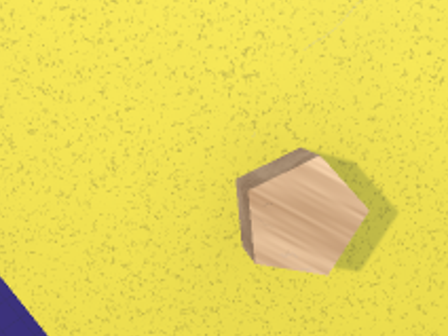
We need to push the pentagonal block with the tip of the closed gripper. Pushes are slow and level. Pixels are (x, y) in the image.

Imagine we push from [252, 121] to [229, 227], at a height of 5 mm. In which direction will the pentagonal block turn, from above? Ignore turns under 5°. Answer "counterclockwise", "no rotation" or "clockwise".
counterclockwise
